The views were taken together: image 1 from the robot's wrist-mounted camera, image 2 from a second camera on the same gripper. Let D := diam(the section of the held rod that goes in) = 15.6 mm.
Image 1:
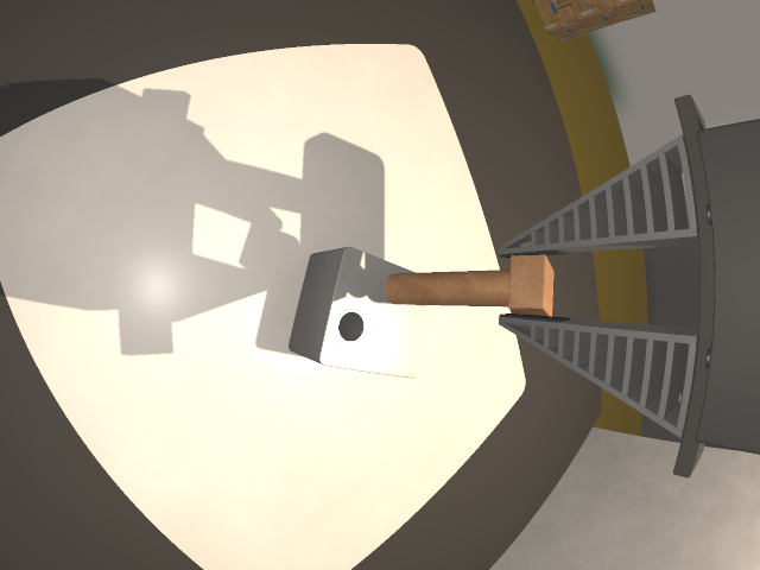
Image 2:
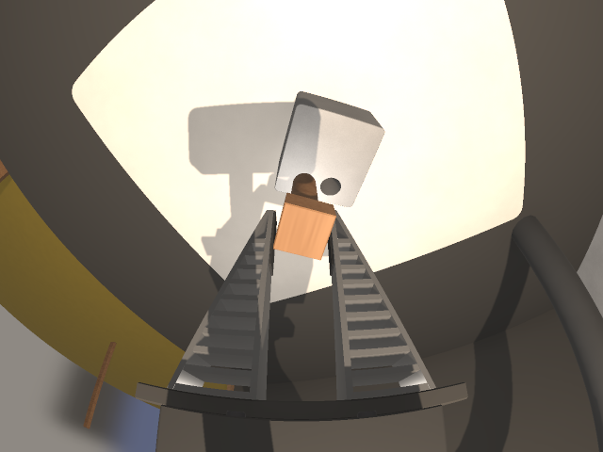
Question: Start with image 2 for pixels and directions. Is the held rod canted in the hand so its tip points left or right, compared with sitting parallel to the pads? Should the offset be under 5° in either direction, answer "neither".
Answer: neither

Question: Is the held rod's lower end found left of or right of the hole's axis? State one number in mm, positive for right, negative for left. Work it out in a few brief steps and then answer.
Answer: Tip at (304,184), hole at (330,186)
Gap along the axis ≈ 19.3 mm
Pushed straight in, it lands at (304,170)
Its miss has a component of 25.0 px left
Scale that way ≈ 1.35 px/mm
Offset = 25.0 / 1.35 = 18.5 mm
Answer: -18.5

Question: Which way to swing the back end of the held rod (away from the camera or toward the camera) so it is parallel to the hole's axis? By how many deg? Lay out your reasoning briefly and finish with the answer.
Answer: If it were straight, the held rod would be seen about 31° from end-on
It's seen about 15° from end-on
Its back end leans 31 - 15 = 16° toward the camera, so its tip points away from the camera
Answer: Away, 16°

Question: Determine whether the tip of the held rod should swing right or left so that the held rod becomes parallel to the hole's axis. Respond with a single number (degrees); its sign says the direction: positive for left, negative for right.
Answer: -1

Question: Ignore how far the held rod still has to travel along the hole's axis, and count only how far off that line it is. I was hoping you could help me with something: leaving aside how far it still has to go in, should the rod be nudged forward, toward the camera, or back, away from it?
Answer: back

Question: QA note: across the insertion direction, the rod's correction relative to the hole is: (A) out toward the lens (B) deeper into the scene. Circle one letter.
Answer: B
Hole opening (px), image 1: (351,326)
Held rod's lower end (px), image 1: (394,288)
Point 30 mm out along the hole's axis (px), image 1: (386,333)
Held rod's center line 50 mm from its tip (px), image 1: (488,288)
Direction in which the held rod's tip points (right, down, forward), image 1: [-0.79, 0.01, 0.61]
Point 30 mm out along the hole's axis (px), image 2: (334,210)
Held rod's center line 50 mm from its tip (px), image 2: (303,210)
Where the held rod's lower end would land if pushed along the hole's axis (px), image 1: (372,288)

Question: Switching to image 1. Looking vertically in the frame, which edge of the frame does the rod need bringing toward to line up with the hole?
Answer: The bottom edge

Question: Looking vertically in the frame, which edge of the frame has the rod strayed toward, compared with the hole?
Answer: The top edge
